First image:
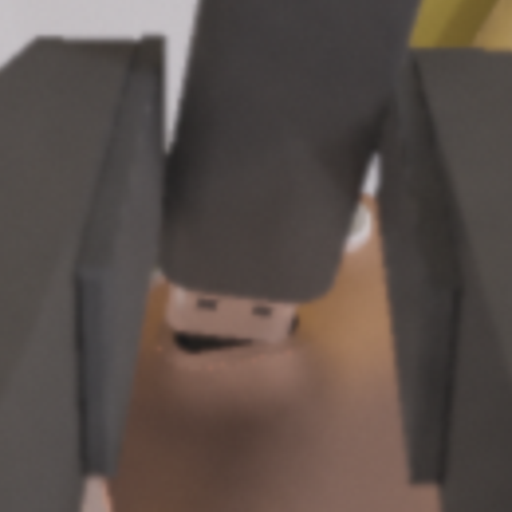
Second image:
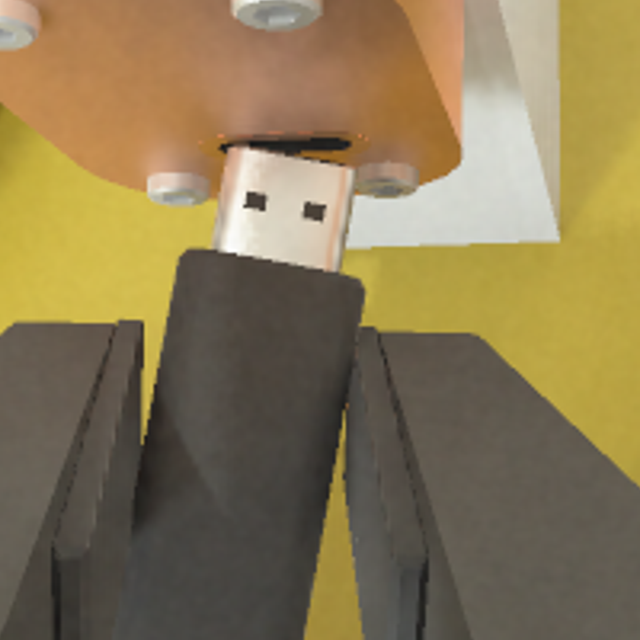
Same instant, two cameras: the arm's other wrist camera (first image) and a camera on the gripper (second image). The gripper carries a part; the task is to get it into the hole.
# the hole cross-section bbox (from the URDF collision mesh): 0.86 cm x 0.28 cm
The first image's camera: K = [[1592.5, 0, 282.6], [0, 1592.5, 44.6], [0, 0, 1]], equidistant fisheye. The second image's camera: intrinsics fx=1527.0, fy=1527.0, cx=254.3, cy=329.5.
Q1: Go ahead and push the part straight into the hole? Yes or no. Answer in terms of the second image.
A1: No. Tilt the part's rear end 9° to the right and 7° toward the viewer, pivoting on its tip. Roll it 15° anticlockwise, as seen from its rear end. Shift the part 0.6 mm to the left. Then push it straight in.
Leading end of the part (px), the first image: (227, 324)
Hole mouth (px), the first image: (236, 329)
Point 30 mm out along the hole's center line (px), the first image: (238, 21)
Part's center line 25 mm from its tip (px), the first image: (296, 44)
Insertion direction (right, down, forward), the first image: [-0.03, 0.68, 0.74]
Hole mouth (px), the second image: (284, 145)
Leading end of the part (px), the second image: (294, 157)
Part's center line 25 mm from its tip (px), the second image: (221, 554)
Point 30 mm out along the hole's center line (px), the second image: (271, 634)
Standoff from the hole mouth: 0.8 mm
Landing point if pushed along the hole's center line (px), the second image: (294, 145)
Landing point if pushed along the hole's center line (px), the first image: (227, 330)

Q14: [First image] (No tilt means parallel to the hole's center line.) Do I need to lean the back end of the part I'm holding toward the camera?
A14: Yes.

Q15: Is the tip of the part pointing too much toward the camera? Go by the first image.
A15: Yes

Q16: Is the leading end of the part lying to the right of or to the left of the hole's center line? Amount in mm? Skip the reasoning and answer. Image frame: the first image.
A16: Left, 0.6 mm

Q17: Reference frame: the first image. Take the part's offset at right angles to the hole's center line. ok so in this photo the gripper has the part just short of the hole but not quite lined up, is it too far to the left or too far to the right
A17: too far to the left
